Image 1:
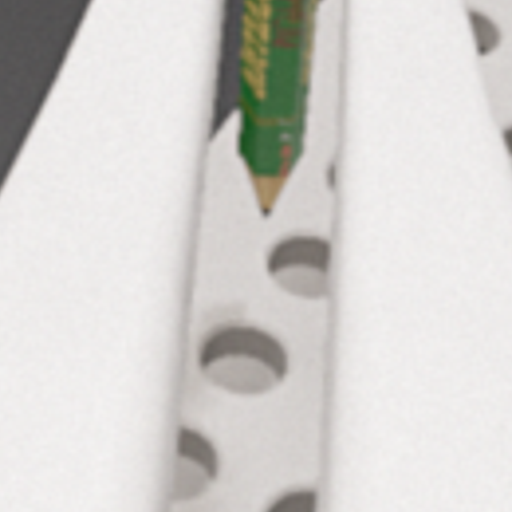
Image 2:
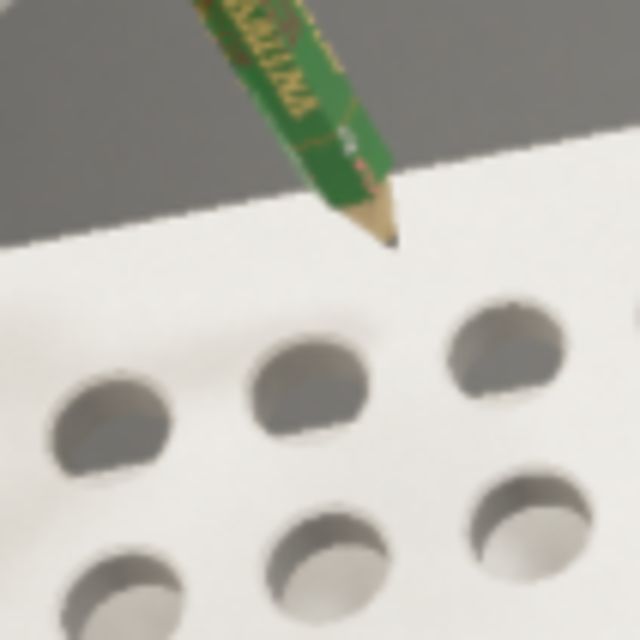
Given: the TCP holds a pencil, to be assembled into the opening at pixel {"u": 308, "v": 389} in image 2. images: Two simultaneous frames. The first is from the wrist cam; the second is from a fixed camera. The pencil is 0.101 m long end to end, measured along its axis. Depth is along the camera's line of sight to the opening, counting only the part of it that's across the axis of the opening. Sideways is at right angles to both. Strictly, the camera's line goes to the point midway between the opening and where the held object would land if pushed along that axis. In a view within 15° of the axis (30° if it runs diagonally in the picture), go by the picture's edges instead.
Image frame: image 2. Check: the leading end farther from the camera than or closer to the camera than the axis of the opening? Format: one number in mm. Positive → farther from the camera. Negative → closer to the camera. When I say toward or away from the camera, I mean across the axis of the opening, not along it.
2
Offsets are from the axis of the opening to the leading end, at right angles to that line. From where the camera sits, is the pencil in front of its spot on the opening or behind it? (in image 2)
behind
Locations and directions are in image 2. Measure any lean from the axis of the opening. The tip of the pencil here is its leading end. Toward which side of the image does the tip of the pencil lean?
Right
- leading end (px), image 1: [265, 216]
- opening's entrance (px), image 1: [245, 356]
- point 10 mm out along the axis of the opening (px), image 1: [253, 305]
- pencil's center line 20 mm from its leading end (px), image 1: [273, 111]
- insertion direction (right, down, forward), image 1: [-0.09, 0.80, 0.59]
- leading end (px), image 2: [395, 247]
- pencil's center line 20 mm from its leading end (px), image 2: [321, 125]
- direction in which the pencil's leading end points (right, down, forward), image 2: [0.16, 0.56, 0.81]
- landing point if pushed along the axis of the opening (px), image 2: [422, 324]
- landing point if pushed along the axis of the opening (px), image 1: [254, 284]
